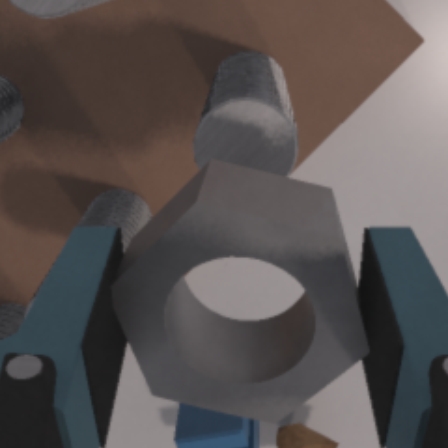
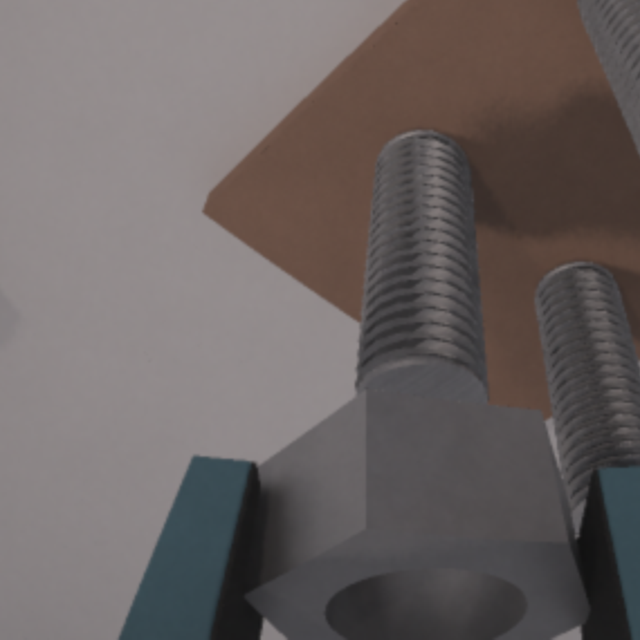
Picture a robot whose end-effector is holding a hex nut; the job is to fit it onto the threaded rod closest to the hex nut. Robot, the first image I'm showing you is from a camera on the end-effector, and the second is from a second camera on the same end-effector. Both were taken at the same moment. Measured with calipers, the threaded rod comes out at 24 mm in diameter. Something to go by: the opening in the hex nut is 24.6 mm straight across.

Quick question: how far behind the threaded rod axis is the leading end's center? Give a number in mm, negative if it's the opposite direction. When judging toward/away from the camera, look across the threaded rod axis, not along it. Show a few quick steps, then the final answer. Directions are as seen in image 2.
Image 2: leading end at [418, 487], threaded rod at [421, 405]
Image 1: leading end at [246, 265], threaded rod at [245, 149]
Let g be the gap along the axis, d the offset away from image 2's camera, and s the offset to the right in image 2
s ≈ -0.5 mm
In image 2 it looks 11.6 mm out along the axis: 0.77 g + 0.64 d = 11.6
In image 1 it looks 21.8 mm out along the axis: 0.28 g - 0.96 d + 0.05 s = 21.8
Solving: g = 27.3 mm, d = -14.8 mm
So: -14.8

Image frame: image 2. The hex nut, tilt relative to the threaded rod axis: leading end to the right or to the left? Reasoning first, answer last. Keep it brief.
Leading end at [418, 487]
20 mm back along its center line: [426, 612]
If it were straight, that would be at [418, 614]
The difference has a component of 7.6 px to the right
At about 8.22 px/mm, that's 7.6 / 8.22 = 0.9 mm
Its back end leans asin(0.9 / 20) = 3° that way, so its leading end points to the left
So: Left

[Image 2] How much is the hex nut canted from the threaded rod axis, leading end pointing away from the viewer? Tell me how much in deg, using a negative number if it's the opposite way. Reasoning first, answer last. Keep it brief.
If it were straight, the hex nut would be seen about 56° from end-on
It's seen about 55° from end-on
Its back end leans 56 - 55 = 1° toward the viewer, so its leading end points away from the viewer
So: 1

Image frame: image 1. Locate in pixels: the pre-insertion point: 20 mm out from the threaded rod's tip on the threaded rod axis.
[244, 178]

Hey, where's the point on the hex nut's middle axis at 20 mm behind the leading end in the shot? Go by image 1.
[239, 322]

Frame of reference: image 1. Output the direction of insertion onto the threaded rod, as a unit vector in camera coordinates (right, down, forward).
[0.02, -0.28, 0.96]

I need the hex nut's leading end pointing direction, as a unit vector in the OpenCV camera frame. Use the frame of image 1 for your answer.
[0.06, -0.31, 0.95]

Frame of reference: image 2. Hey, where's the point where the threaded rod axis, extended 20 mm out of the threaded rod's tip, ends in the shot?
[421, 500]

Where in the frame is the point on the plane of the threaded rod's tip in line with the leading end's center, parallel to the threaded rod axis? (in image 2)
[419, 348]

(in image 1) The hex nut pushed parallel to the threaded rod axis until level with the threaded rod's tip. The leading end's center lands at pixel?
[248, 212]

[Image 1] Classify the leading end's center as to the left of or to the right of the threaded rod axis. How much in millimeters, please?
Right, 1.1 mm

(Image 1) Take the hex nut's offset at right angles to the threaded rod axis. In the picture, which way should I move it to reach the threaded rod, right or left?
left
